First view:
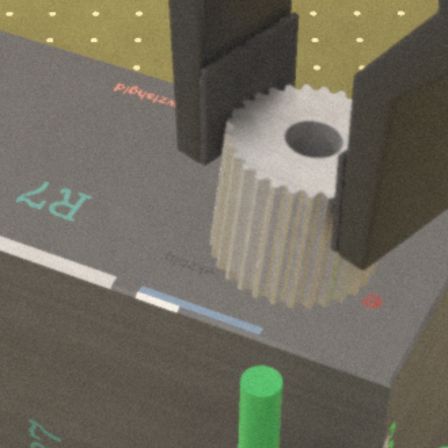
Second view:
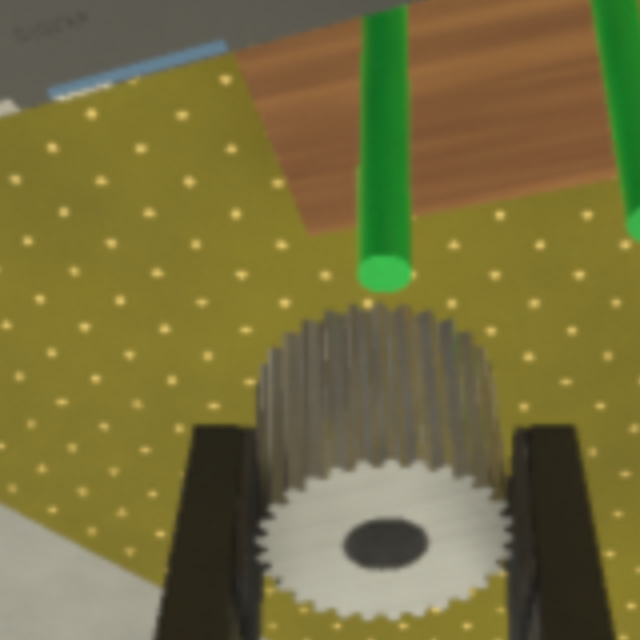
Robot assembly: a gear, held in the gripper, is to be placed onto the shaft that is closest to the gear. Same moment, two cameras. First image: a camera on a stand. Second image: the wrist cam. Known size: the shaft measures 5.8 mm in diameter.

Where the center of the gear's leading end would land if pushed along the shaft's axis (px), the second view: (376, 233)
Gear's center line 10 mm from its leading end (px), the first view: (303, 192)
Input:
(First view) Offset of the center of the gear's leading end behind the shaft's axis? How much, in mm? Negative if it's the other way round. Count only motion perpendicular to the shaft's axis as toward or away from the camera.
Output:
+5
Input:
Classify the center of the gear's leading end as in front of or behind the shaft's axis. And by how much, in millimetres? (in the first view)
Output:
5 mm behind
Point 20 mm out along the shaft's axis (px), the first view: (266, 278)
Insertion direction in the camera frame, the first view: [0.03, 0.70, 0.71]
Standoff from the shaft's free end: 20 mm
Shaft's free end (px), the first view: (261, 381)
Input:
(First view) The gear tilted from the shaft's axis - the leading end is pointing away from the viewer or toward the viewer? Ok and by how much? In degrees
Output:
2° toward
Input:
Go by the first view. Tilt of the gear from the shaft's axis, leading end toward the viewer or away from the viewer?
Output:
Toward
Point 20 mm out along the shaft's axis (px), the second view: (384, 424)
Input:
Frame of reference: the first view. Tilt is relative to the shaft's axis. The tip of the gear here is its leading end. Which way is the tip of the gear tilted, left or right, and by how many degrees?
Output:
Left, 5 degrees
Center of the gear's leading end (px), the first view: (293, 249)
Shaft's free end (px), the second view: (384, 274)
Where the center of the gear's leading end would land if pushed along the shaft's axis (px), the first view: (287, 355)
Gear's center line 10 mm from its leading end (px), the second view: (380, 468)
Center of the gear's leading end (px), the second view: (375, 388)
